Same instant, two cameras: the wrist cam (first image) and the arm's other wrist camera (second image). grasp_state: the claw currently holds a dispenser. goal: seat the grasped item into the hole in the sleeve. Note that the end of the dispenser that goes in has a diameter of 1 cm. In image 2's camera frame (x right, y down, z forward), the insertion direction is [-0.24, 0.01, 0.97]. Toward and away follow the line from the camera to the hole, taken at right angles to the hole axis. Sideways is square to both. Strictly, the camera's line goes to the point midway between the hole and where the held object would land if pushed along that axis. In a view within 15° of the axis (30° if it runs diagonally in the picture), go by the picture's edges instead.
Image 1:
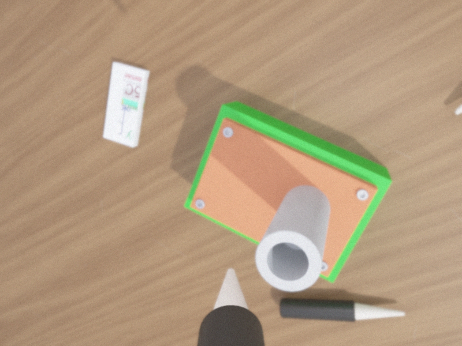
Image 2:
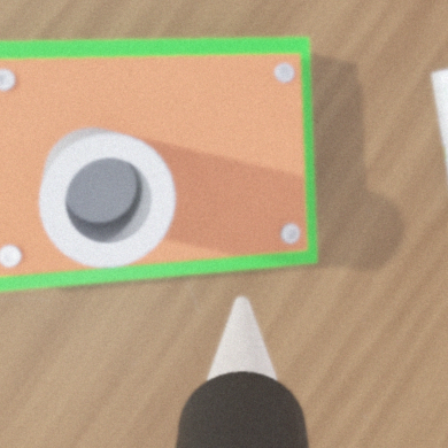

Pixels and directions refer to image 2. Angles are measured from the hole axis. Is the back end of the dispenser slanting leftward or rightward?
It slants leftward.

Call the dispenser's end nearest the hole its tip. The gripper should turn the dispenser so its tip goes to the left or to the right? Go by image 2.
So the tip goes to the left.

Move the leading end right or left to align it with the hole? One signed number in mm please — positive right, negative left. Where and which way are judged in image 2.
-15.6

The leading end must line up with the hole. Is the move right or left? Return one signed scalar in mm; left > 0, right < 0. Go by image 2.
15.6

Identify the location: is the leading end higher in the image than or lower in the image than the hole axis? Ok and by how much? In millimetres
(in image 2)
lower, 10.4 mm

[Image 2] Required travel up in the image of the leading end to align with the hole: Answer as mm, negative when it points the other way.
10.4

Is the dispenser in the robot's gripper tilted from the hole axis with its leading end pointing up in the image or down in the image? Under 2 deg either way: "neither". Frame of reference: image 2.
up

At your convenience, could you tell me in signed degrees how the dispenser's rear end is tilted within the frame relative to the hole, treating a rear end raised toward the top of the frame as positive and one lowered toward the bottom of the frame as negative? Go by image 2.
-11°

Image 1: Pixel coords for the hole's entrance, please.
[287, 261]

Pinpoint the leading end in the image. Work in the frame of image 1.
[230, 271]

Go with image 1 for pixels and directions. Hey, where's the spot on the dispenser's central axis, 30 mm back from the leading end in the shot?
[230, 335]

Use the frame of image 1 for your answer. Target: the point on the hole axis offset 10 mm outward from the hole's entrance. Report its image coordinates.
[283, 274]

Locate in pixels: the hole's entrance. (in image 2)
[109, 200]

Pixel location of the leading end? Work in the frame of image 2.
[242, 303]

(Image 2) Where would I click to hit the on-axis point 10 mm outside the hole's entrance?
[113, 206]

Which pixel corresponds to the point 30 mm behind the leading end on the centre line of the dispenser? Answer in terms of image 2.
[242, 432]

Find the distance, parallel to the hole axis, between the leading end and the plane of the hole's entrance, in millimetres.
40.6 mm

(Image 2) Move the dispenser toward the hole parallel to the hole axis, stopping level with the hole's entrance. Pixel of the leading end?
[191, 252]

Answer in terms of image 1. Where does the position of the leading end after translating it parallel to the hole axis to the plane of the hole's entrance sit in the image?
[262, 220]
